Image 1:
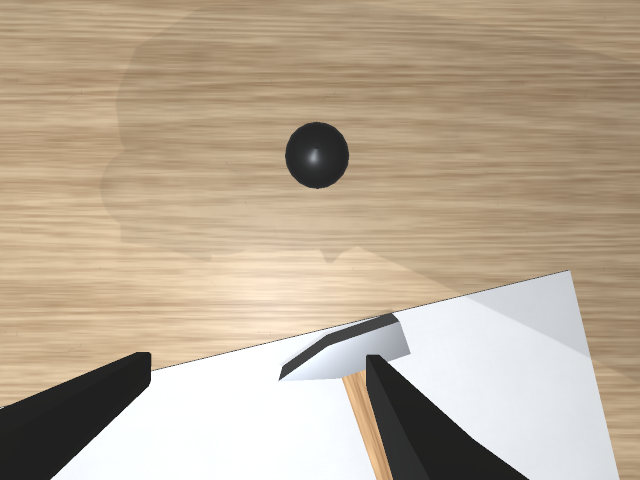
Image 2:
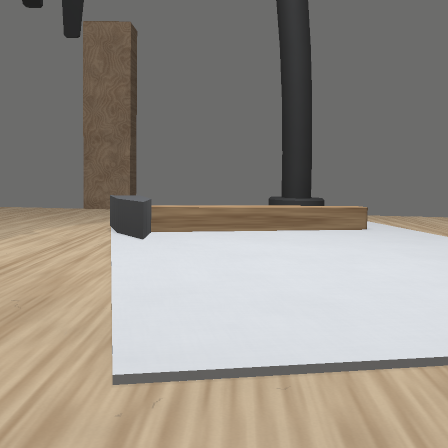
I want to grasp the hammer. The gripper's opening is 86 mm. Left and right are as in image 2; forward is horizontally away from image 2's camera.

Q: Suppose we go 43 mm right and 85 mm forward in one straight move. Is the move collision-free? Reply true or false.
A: true
